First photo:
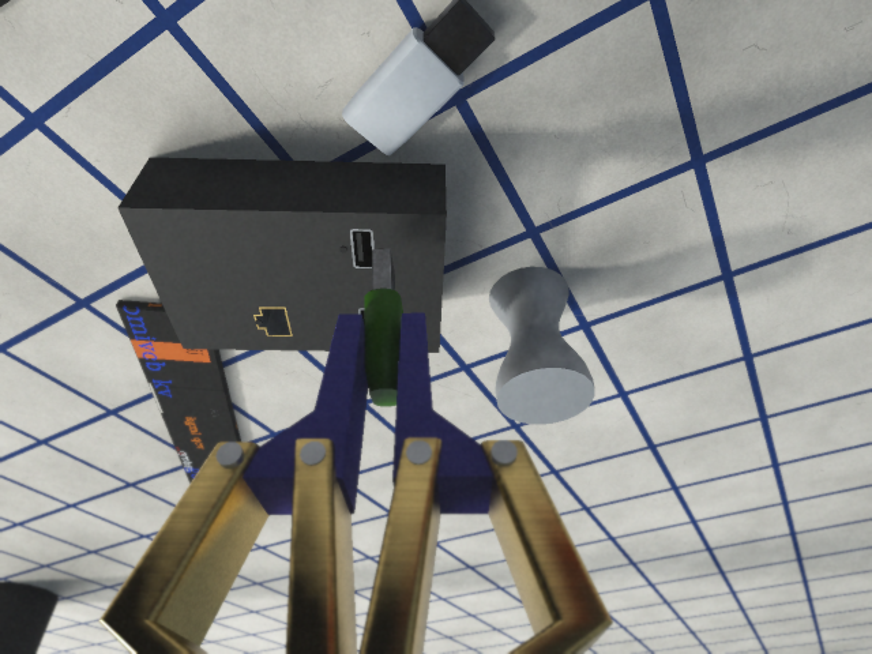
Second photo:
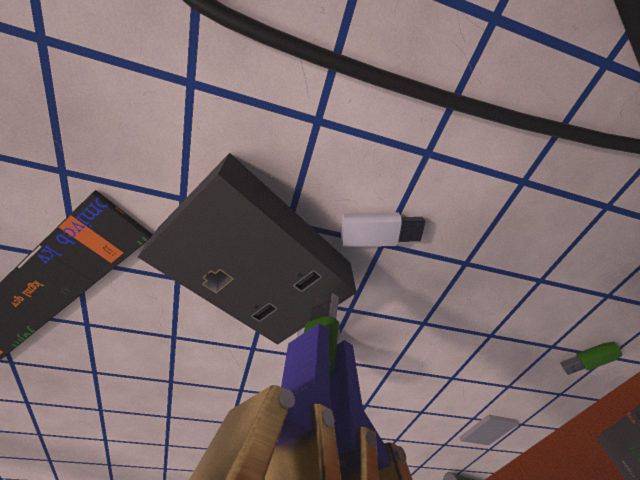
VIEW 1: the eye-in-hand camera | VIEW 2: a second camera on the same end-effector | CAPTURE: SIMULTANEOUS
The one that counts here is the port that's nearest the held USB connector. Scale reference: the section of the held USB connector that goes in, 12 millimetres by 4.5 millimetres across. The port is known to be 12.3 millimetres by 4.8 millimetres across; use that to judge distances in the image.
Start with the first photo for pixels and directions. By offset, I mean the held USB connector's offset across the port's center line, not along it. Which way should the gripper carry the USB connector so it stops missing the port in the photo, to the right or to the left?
It should carry it to the left.

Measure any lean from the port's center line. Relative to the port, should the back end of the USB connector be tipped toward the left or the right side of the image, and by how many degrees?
Toward the left side, 5.7 degrees

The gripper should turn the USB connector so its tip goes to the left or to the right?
So the tip goes to the right.

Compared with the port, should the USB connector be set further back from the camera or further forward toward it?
Further back

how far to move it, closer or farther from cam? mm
farther, 5.7 mm

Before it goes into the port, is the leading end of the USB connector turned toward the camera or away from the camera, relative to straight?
toward

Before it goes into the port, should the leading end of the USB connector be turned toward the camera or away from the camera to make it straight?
away

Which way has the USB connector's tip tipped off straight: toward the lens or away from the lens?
Toward the lens, by 17.3°.

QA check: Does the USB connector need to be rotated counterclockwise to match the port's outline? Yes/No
No
